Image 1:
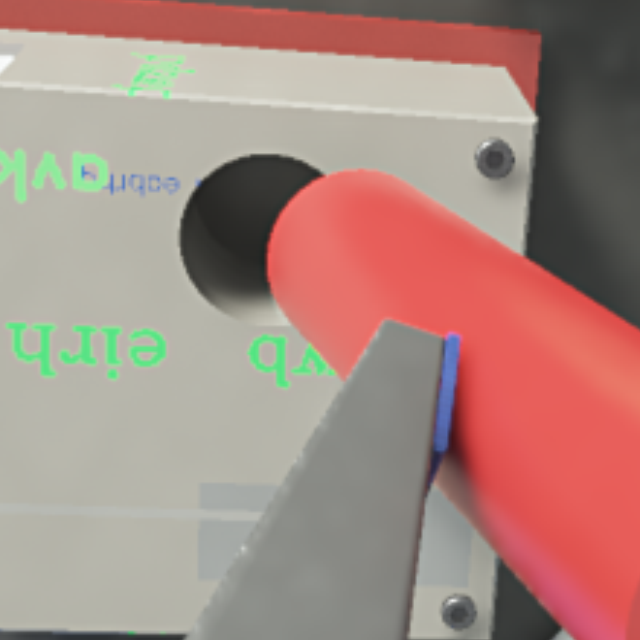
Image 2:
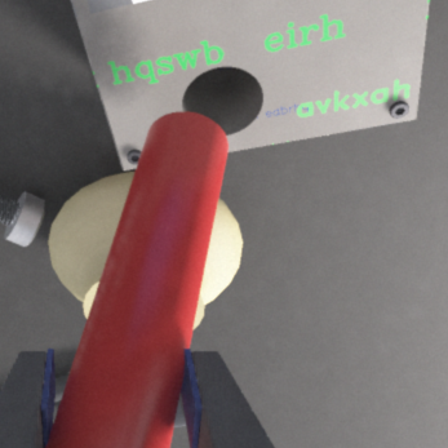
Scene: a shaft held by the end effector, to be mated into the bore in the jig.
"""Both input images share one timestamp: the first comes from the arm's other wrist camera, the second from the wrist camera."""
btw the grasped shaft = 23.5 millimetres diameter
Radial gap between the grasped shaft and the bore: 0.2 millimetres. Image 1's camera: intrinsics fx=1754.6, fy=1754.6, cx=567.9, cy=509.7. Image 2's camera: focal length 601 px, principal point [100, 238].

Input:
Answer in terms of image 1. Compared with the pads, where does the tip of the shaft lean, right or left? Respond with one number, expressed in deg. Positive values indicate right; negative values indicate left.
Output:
-15
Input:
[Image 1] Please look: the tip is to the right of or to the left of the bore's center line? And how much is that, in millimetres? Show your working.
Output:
Tip at [358, 261], bore at [269, 241]
Gap along the axis ≈ 14.7 mm
Pushed straight in, it lands at [355, 232]
Its miss has a component of 86.7 px right
Scale that way ≈ 7.44 px/mm
Offset = 86.7 / 7.44 = 11.7 mm
Final answer: 11.7 mm right
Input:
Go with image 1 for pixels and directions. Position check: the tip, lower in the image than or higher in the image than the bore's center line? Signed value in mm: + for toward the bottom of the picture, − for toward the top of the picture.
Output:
-0.8
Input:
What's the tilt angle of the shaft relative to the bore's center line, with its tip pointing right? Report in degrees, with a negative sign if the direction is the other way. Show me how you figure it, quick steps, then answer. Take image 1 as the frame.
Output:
Tip at [358, 261]
50 mm back along its center line: [480, 365]
If it were straight, that would be at [372, 389]
The difference has a component of 109.9 px right
At about 9.73 px/mm, that's 109.9 / 9.73 = 11.3 mm
Its back end leans asin(11.3 / 50) = 13° that way, so its tip points left
Final answer: -13
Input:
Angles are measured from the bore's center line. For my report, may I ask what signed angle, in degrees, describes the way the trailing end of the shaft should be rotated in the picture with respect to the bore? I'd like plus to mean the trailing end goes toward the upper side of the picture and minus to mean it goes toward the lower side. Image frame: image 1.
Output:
-2°
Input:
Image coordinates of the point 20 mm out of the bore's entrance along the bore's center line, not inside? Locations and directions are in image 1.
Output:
[266, 282]
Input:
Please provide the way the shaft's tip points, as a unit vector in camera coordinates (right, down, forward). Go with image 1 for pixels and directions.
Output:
[-0.36, -0.34, 0.87]
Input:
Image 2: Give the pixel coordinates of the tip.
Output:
[186, 144]
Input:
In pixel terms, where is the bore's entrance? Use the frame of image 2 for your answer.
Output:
[222, 102]
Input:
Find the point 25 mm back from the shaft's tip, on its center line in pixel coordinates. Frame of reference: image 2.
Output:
[170, 207]
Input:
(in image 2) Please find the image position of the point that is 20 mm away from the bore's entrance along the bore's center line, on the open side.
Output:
[228, 142]
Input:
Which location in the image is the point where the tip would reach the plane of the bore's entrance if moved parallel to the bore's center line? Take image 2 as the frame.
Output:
[184, 115]
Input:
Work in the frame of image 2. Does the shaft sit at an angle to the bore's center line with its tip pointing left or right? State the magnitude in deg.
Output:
13 degrees right
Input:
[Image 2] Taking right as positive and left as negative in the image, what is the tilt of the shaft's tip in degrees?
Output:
13°
